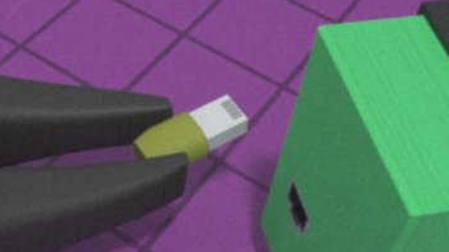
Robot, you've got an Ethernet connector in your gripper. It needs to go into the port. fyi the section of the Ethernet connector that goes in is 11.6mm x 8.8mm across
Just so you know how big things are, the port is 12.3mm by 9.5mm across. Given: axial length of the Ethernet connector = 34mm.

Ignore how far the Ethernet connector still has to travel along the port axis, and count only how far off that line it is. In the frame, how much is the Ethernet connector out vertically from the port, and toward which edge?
29.6 mm, toward the top edge
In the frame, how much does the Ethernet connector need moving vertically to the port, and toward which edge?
29.6 mm, toward the bottom edge
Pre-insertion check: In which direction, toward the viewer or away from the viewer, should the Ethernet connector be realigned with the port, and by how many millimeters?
Toward the viewer, 32.8 mm
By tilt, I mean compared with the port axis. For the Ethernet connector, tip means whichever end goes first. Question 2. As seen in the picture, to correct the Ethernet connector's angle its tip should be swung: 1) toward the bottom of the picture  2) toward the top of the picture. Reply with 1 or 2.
1
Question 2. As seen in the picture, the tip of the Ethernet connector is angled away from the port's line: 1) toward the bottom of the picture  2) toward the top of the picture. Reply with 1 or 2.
2
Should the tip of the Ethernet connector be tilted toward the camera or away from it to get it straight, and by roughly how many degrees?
Toward the camera, 5°
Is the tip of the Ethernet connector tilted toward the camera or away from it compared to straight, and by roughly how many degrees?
Away from the camera, 5°
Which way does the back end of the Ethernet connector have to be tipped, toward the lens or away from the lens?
Away from the lens
